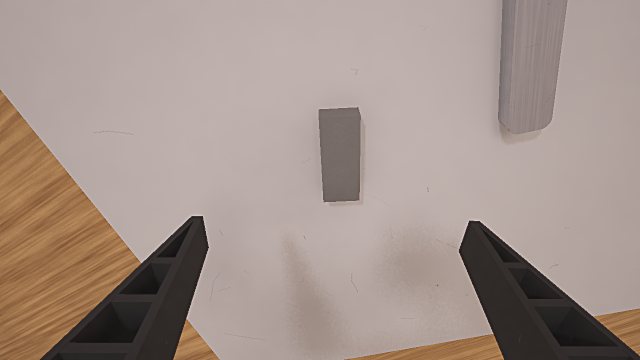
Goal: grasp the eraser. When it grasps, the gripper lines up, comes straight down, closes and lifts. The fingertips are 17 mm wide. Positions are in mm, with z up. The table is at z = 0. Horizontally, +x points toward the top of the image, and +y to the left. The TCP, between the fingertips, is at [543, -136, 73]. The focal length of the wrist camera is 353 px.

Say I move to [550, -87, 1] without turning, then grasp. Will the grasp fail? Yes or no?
Yes
